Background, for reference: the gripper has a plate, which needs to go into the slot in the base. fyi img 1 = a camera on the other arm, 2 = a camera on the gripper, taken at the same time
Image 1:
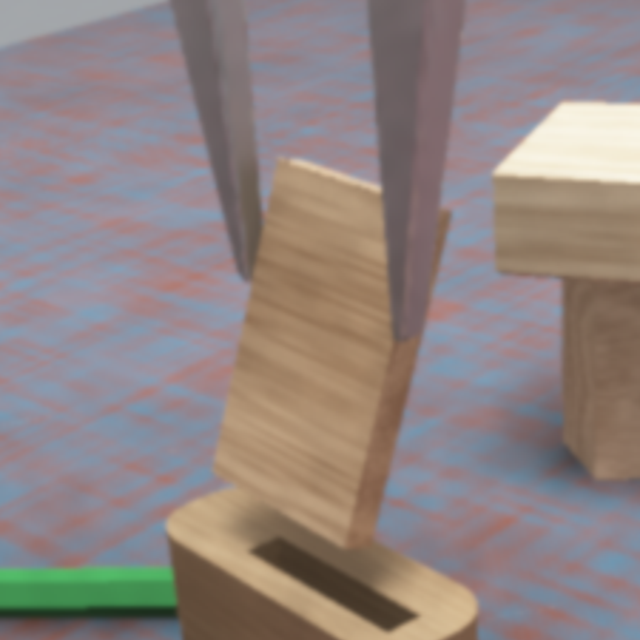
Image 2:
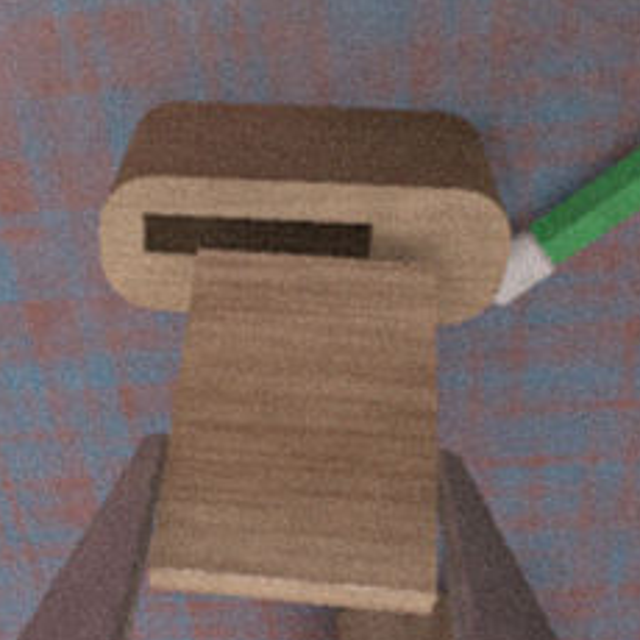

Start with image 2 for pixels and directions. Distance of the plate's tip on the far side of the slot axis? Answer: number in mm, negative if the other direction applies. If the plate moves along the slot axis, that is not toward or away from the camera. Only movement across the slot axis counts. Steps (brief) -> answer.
Image 2: tip at [314, 269], slot at [256, 238]
Image 1: tip at [288, 509], slot at [330, 582]
Let g be the gap along the axis, d the offset away from image 2's camera, and s the offset to the right in image 2
s ≈ 10.0 mm
In image 2 it looks 3.8 mm out along the axis: 0.44 g + 0.9 d - 0.06 s = 3.8
In image 1 it looks 13.3 mm out along the axis: 0.86 g + 0.3 d + 0.41 s = 13.3
Solving: g = 10.8 mm, d = -0.4 mm
=> -0.4

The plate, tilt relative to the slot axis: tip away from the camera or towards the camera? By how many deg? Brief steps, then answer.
If it were straight, the plate would be seen about 27° from end-on
It's seen about 48° from end-on
Its back end leans 48 - 27 = 21° away from the camera, so its tip points towards the camera
=> towards, 21 degrees

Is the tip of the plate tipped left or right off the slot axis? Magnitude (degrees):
right, 1 degree

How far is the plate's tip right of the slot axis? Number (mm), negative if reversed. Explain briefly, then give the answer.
Tip at [314, 269], slot at [256, 238]
Gap along the axis ≈ 10.8 mm
Pushed straight in, it lands at [315, 239]
Its miss has a component of 58.8 px right
Scale that way ≈ 5.89 px/mm
Offset = 58.8 / 5.89 = 10.0 mm
=> 10.0

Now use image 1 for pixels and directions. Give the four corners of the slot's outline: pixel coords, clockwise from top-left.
[246, 551], [279, 536], [421, 615], [387, 633]

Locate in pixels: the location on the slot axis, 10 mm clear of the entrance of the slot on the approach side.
[326, 532]

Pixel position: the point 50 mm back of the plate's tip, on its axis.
[352, 226]

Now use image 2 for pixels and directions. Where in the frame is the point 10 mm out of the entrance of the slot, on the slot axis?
[253, 265]

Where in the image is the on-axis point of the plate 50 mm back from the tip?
[293, 544]

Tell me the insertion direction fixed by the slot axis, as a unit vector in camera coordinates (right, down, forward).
[0.10, -0.60, 0.80]

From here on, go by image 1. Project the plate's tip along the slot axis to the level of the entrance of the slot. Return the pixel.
[293, 562]
